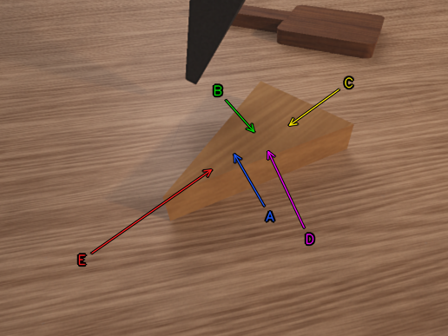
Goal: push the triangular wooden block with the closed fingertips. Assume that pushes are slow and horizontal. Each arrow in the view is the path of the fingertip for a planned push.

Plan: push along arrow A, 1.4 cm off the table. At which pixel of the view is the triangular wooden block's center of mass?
[265, 139]

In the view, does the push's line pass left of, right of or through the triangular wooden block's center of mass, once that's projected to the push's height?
Left of it

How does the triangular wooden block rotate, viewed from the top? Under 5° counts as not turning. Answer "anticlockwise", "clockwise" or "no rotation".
clockwise
